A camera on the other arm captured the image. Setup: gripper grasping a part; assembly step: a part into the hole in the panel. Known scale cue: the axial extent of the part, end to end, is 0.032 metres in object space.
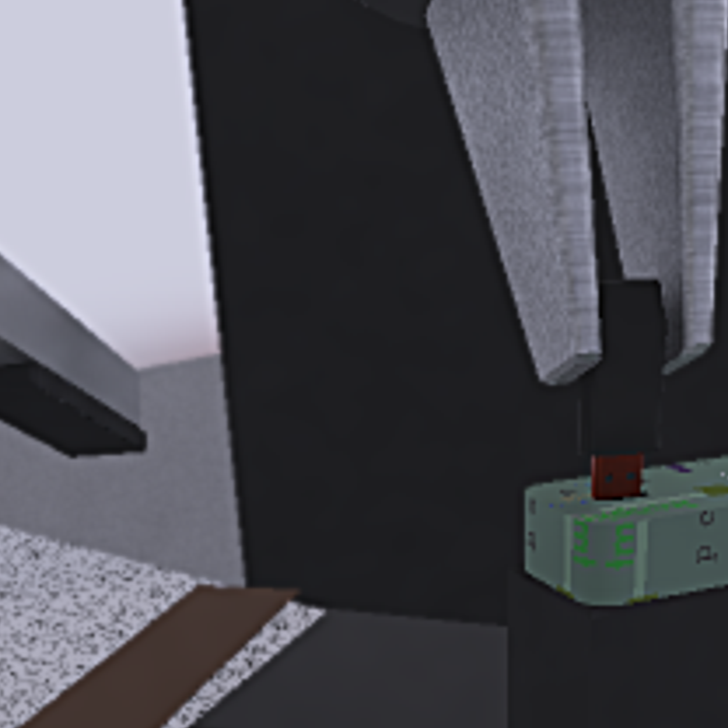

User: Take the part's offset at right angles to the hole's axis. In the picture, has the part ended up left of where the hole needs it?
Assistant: Yes

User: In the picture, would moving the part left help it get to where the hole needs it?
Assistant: No

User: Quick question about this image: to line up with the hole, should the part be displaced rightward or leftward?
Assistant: It should be displaced rightward.
